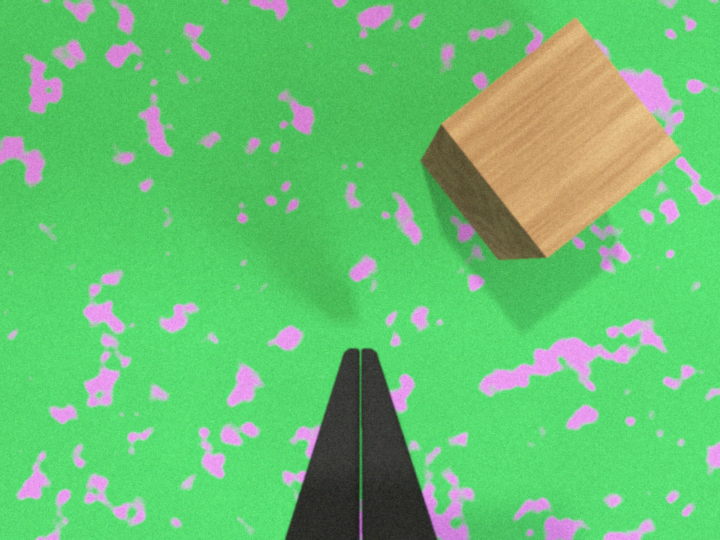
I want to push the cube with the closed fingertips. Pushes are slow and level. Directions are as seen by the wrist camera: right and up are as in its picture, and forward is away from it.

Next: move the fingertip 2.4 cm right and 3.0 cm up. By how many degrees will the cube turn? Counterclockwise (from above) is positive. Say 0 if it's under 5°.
0

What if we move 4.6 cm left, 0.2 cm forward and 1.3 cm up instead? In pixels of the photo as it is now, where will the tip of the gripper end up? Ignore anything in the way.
[109, 283]

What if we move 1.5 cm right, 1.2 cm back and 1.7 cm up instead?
[455, 258]
